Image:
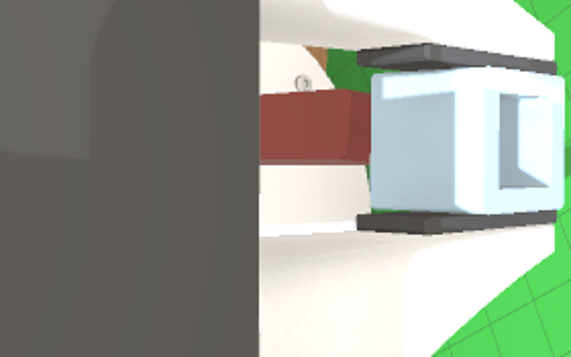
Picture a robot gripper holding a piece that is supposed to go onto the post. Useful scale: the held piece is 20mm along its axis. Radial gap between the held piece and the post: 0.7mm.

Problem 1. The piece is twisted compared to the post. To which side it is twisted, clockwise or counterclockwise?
Counterclockwise
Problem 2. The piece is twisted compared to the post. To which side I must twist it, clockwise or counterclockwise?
Clockwise
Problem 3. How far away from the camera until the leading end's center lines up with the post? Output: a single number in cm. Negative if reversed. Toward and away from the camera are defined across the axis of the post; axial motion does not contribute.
0.35
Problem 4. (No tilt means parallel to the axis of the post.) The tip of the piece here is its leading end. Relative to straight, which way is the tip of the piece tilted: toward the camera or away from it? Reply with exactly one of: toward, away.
toward
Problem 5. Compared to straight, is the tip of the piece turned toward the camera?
Yes
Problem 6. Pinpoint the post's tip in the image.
(371, 127)
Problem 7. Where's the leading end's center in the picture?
(414, 142)
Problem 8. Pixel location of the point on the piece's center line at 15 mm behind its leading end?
(495, 141)
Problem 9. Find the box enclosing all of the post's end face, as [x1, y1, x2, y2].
[346, 94, 394, 159]
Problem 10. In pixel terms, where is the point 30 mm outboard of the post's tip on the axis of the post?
(516, 122)
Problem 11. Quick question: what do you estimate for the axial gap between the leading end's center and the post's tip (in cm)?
1.33
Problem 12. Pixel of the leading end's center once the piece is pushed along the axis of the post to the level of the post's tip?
(355, 143)
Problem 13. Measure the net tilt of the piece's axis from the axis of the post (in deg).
3.3
